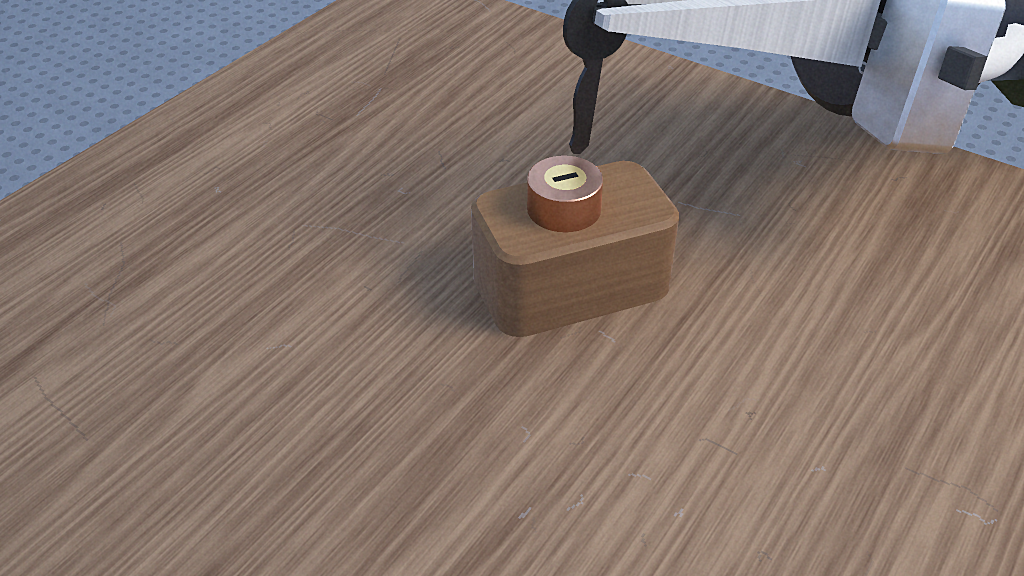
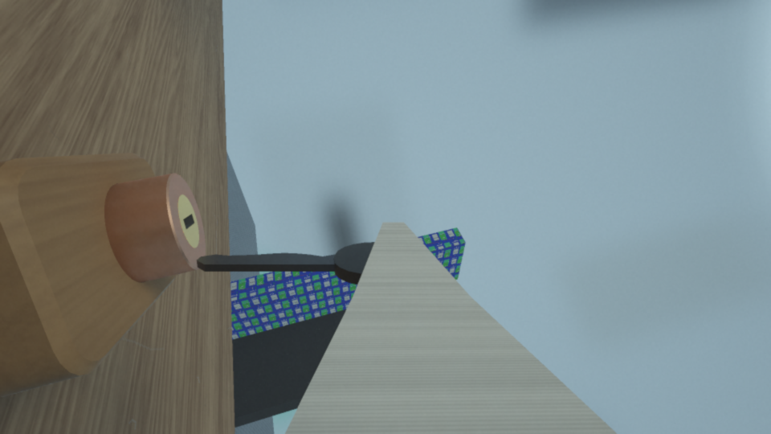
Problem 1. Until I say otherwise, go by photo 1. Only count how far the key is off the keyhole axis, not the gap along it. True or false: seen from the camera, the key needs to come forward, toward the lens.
True
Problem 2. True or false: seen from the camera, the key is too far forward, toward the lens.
False
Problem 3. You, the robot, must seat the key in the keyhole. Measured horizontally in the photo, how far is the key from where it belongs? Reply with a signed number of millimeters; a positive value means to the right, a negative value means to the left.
+3.2 mm
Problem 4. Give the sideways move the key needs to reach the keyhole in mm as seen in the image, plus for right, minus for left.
-3.2 mm
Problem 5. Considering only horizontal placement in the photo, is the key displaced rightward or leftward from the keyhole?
It's displaced rightward.
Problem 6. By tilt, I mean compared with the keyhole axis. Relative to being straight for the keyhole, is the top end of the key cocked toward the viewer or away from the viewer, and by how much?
Away from the viewer, 14.5°
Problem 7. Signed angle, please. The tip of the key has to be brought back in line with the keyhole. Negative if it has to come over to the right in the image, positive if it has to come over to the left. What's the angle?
-6.1°
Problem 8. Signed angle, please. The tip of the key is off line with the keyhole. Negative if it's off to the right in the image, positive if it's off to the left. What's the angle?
6.1°
